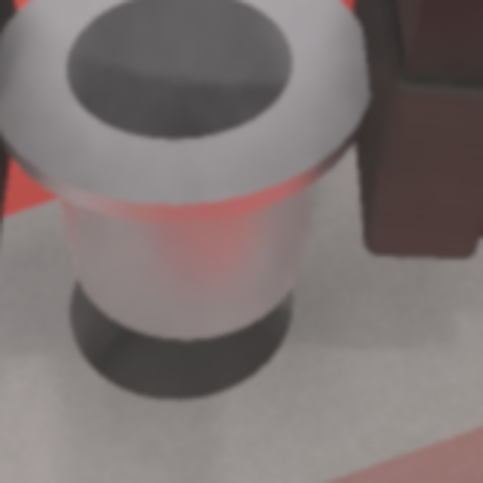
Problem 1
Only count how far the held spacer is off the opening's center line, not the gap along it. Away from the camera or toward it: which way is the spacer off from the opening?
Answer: away
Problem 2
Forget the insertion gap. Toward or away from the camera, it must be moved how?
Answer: Toward the camera
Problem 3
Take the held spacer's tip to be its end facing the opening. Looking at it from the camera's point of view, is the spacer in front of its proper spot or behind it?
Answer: behind
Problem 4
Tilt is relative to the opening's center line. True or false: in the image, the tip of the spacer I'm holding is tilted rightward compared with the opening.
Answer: False
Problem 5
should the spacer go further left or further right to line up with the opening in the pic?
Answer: further left
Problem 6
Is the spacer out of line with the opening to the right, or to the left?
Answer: right
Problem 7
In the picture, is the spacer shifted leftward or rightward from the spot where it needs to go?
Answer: It's shifted rightward.
